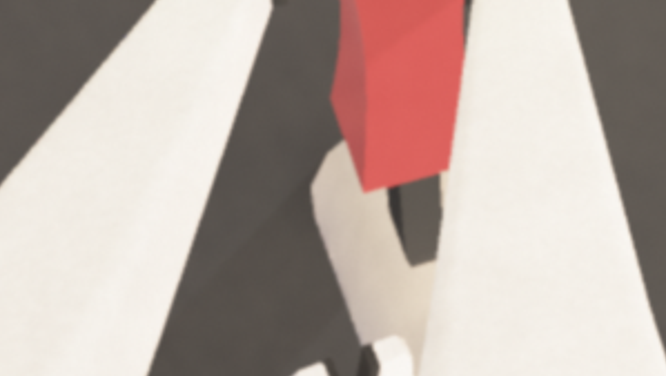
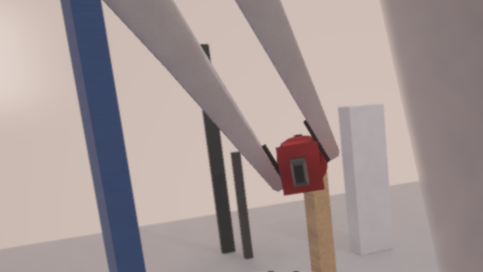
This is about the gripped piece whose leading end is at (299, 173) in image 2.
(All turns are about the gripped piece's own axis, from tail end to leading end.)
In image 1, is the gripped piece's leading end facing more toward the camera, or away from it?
Away
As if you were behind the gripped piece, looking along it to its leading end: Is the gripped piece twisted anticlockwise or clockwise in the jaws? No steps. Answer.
Anticlockwise
